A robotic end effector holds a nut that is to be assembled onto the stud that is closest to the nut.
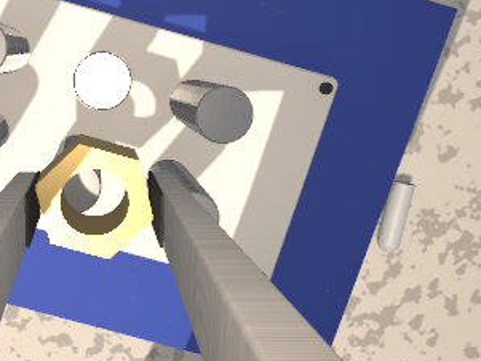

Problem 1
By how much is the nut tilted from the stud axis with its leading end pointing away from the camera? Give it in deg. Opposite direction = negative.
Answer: -2
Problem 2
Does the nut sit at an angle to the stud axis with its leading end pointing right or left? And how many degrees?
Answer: 0°
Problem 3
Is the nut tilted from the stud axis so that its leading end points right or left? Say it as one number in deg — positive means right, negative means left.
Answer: 0
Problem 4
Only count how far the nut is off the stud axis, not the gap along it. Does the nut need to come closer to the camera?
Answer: No.
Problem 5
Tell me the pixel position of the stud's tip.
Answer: (72, 187)
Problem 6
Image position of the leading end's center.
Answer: (94, 186)
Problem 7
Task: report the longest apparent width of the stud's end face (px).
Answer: 54 px
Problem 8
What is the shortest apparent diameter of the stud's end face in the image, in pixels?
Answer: 52 px
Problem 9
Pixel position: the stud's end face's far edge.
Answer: (70, 212)
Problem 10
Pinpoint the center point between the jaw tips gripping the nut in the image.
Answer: (94, 192)
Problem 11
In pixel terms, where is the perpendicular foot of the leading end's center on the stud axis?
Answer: (72, 187)
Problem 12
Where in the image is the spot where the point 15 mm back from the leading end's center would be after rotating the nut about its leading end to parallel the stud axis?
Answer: (94, 199)
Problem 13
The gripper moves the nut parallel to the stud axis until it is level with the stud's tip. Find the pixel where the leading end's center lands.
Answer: (94, 185)
